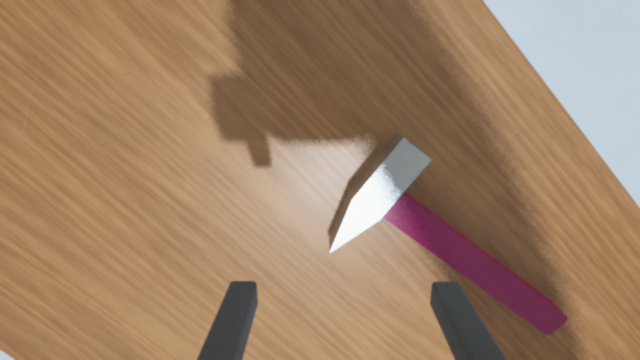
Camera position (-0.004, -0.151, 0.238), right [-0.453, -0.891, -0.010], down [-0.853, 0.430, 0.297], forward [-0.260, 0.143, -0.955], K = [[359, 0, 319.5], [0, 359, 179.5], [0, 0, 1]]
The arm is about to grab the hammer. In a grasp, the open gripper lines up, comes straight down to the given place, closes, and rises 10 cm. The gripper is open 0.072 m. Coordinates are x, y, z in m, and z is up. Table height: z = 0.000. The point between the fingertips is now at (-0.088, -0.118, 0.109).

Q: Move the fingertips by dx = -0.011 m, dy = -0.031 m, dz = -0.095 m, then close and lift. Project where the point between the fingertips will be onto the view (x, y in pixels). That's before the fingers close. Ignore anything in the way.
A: (384, 202)

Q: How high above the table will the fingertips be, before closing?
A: 0.014 m

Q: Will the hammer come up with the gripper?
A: Yes
